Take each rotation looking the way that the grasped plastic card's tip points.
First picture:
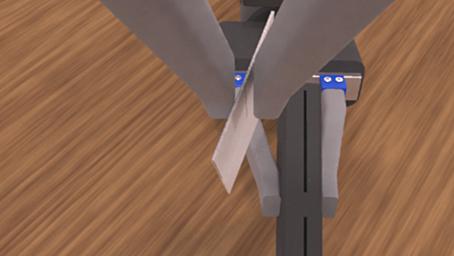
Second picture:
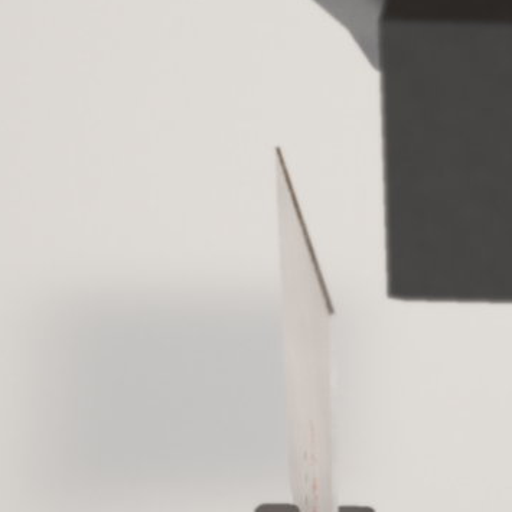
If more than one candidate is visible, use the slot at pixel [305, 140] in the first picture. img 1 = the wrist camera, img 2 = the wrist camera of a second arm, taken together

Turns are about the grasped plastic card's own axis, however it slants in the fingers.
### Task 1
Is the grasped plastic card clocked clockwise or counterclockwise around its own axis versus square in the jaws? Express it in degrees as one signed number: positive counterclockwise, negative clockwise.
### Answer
-20
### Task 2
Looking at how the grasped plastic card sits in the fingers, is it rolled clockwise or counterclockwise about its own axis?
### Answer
Clockwise
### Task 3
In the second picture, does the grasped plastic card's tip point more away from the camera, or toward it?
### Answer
Toward
